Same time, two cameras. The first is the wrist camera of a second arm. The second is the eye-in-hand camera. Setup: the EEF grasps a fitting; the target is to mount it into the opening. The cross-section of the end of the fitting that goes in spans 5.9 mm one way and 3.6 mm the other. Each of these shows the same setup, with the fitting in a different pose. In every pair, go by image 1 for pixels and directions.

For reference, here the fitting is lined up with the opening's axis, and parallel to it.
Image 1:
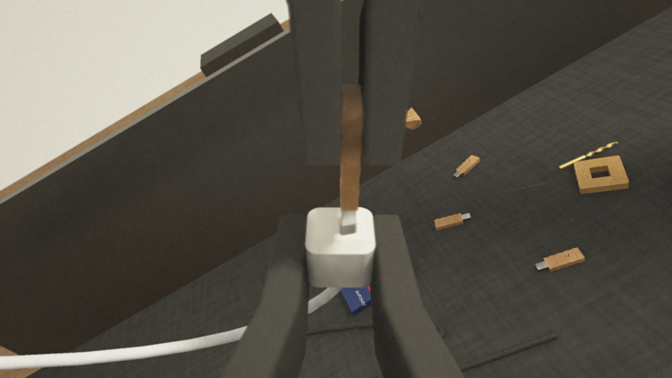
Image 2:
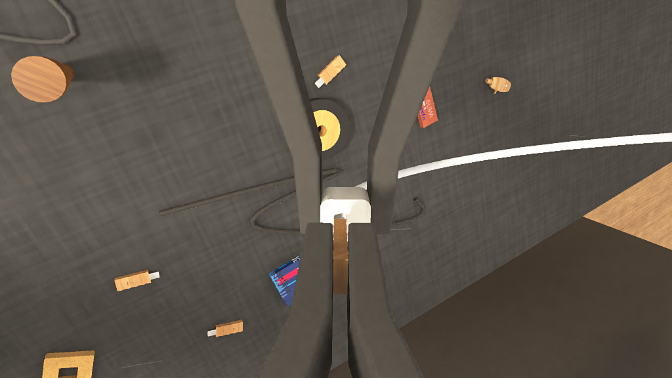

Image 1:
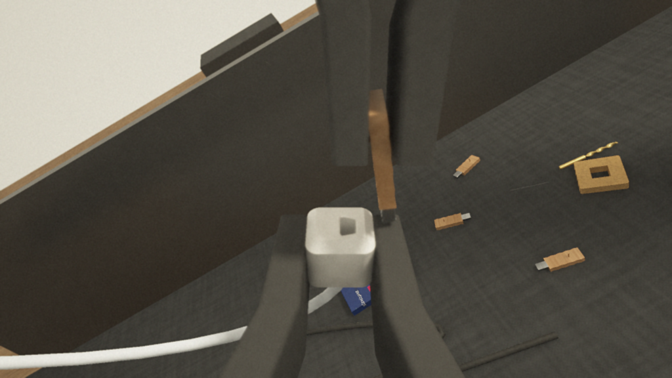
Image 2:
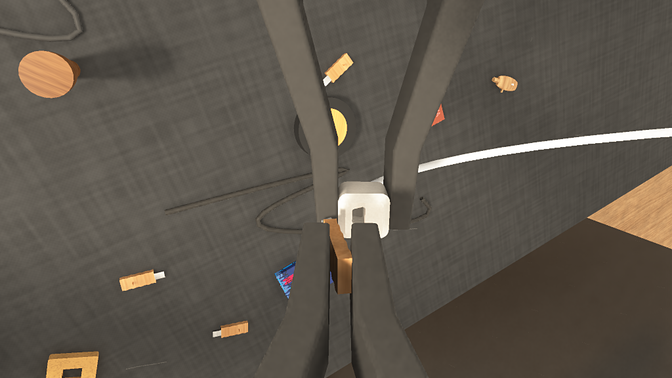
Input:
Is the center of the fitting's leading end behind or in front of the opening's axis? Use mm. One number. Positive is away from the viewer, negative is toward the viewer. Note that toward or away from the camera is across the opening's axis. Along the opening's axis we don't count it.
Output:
4.3
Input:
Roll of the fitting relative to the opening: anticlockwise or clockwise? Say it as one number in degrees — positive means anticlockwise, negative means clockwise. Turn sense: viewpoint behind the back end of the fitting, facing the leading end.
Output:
0
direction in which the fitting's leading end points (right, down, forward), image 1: [0.16, 0.75, 0.65]

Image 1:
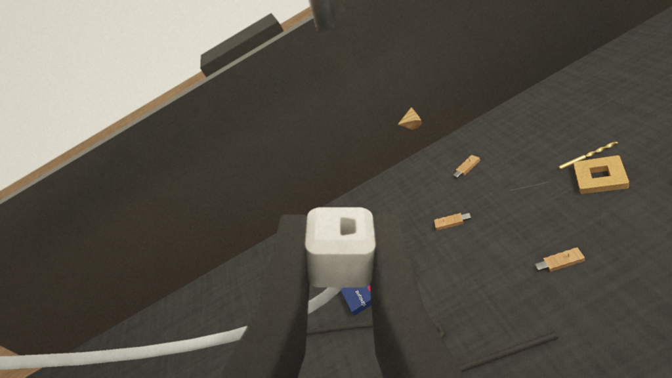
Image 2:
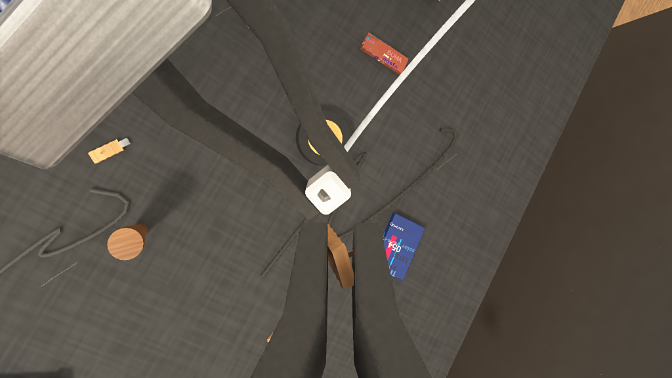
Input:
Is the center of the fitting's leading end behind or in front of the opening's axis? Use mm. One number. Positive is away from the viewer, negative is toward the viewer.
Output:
-1.3
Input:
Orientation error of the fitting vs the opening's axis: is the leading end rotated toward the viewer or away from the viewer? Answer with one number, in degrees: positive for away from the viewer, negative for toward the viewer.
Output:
1
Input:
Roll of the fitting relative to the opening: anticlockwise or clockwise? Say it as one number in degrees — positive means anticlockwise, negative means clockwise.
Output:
-24
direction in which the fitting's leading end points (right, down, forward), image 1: [0.26, 0.72, 0.64]

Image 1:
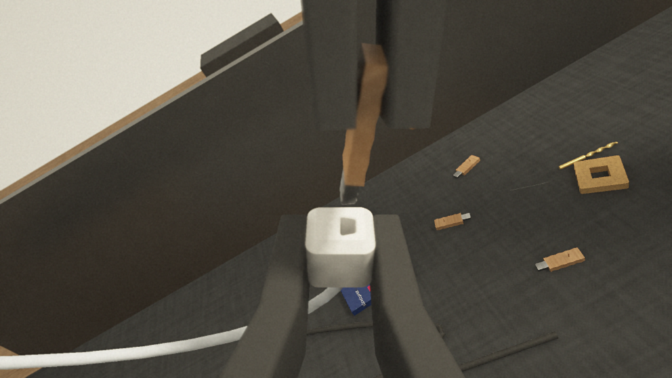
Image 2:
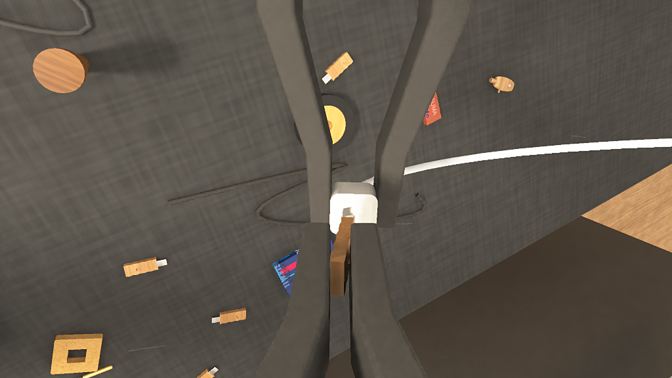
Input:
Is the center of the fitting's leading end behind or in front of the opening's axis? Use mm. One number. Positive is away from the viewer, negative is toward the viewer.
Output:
-2.5
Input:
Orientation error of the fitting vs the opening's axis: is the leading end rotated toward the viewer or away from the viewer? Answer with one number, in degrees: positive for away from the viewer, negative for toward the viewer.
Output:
-3
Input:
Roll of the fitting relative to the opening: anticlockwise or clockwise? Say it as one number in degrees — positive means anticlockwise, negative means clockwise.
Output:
1
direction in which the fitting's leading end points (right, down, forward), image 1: [-0.12, 0.78, 0.62]

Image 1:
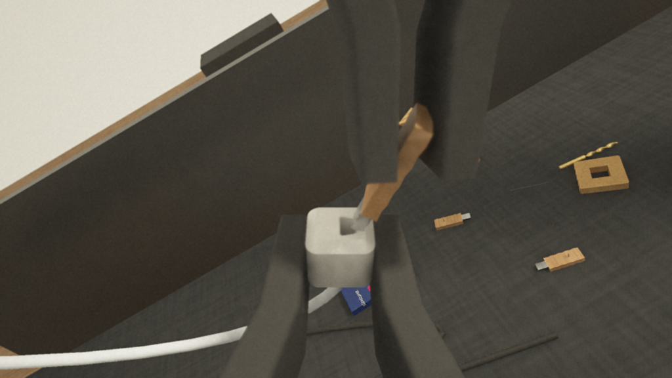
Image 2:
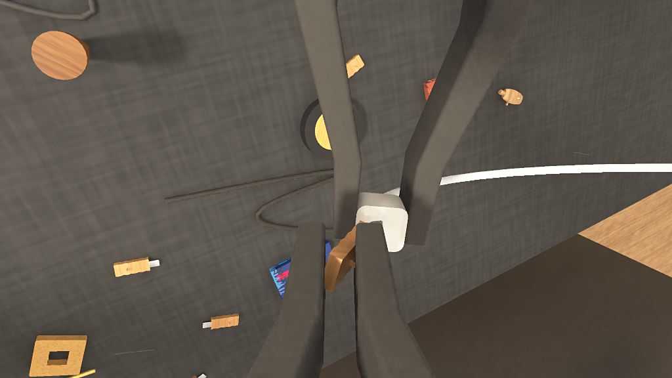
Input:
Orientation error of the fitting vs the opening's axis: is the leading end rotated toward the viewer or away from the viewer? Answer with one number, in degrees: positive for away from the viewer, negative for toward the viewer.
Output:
0
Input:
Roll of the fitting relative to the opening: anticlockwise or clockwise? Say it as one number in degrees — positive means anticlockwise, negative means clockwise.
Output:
-11
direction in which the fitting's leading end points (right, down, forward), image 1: [-0.36, 0.69, 0.63]
